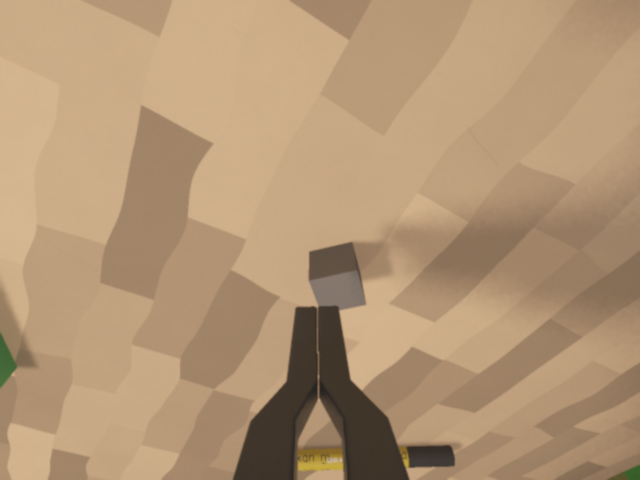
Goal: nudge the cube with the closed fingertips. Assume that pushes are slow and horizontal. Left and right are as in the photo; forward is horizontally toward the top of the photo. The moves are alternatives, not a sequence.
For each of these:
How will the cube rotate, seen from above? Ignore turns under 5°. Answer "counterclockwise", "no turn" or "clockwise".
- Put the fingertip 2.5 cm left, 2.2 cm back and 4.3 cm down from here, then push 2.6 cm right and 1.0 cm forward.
clockwise
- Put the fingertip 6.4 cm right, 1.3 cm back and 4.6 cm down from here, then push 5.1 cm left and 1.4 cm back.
clockwise
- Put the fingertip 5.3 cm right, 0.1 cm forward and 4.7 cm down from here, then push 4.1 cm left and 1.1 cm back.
counterclockwise
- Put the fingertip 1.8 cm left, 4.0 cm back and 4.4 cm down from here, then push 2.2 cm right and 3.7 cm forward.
clockwise
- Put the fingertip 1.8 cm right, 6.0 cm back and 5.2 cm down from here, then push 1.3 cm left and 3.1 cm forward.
clockwise
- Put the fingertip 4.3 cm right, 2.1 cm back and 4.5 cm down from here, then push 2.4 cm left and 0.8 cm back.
clockwise
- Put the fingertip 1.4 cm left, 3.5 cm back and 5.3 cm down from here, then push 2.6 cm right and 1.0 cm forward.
counterclockwise
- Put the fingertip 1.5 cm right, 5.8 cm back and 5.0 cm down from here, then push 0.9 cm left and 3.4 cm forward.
clockwise
